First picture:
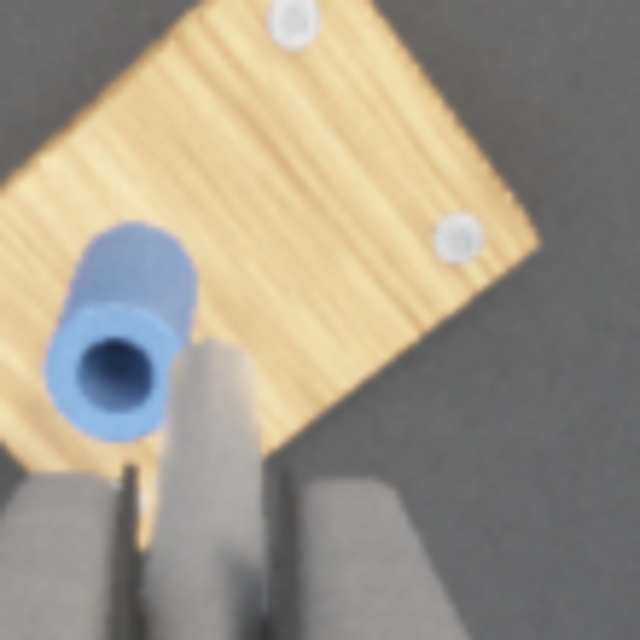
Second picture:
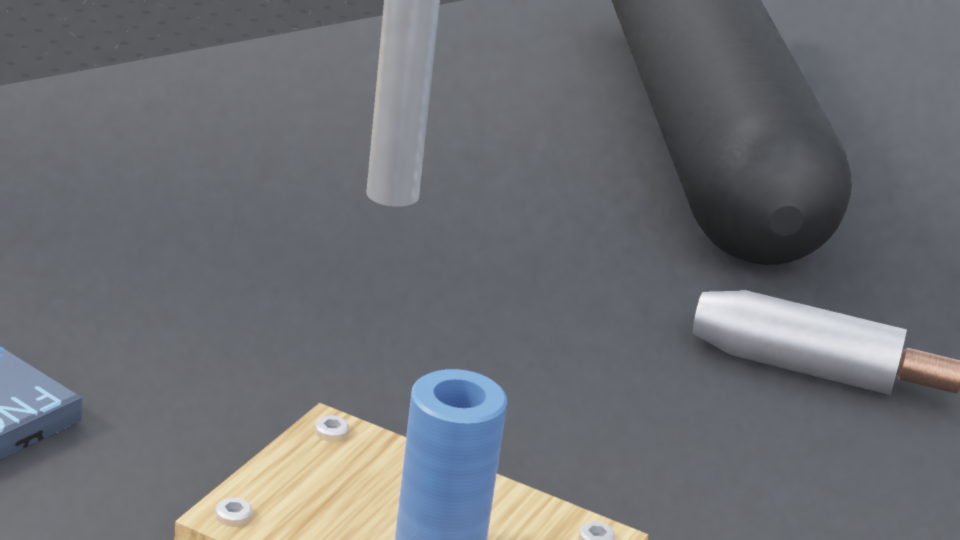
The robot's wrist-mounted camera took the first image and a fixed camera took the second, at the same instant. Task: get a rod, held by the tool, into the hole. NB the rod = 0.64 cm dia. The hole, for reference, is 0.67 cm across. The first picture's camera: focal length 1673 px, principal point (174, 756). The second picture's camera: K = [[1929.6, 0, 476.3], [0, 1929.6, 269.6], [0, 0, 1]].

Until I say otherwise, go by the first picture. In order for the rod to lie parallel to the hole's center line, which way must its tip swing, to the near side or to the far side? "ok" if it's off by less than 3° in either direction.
ok

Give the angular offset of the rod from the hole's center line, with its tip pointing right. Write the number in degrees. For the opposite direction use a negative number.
-1

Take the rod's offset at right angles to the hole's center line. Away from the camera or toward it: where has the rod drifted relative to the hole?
Toward it

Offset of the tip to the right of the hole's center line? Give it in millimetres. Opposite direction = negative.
7.3
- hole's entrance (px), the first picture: (115, 376)
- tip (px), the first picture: (212, 383)
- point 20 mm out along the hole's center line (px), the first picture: (94, 469)
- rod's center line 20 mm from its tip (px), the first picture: (208, 502)
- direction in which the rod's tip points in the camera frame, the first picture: [0.03, -0.54, 0.84]
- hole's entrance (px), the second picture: (459, 393)
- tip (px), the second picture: (392, 194)
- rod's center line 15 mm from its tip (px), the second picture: (404, 80)
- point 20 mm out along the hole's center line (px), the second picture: (477, 254)
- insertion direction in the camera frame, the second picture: [-0.11, 0.87, 0.48]
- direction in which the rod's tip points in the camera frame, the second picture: [-0.11, 0.88, 0.47]
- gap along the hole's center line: 24.4 mm
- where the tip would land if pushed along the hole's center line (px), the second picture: (375, 363)
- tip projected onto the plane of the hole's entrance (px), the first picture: (220, 278)
